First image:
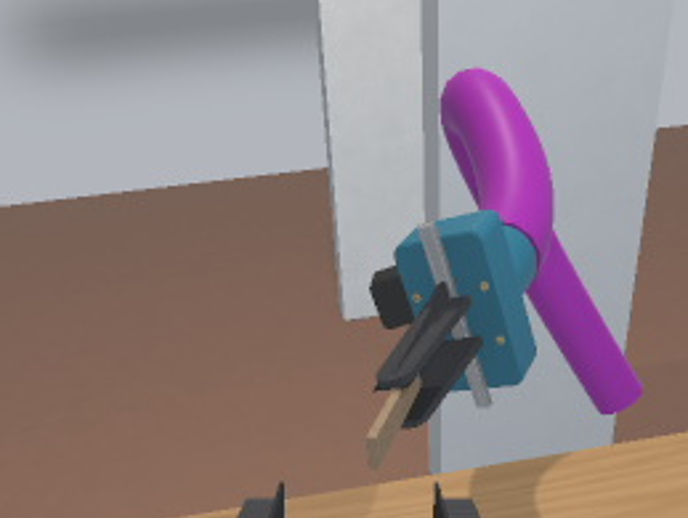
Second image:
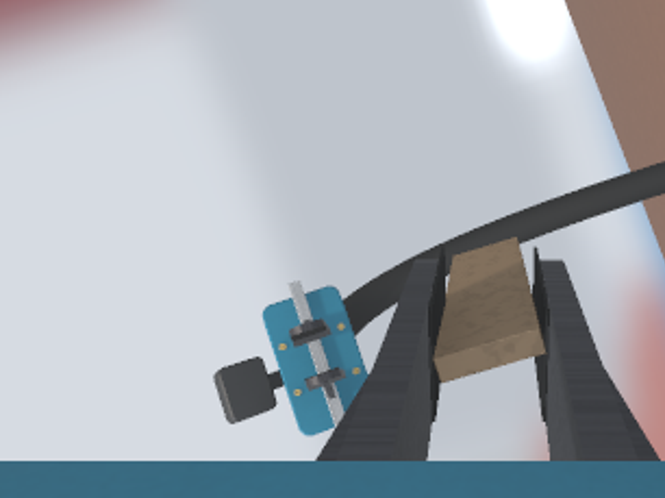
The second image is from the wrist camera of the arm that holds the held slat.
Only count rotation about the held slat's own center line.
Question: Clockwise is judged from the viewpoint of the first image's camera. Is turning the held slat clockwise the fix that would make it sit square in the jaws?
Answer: No
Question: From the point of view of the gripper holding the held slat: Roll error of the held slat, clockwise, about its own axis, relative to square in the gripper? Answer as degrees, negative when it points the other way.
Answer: -17
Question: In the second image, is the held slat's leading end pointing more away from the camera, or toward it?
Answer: Away
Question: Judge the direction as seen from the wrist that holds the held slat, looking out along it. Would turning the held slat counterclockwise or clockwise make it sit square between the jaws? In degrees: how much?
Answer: 17° clockwise
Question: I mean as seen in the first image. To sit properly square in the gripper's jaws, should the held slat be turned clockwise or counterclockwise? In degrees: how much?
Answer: 17° counterclockwise
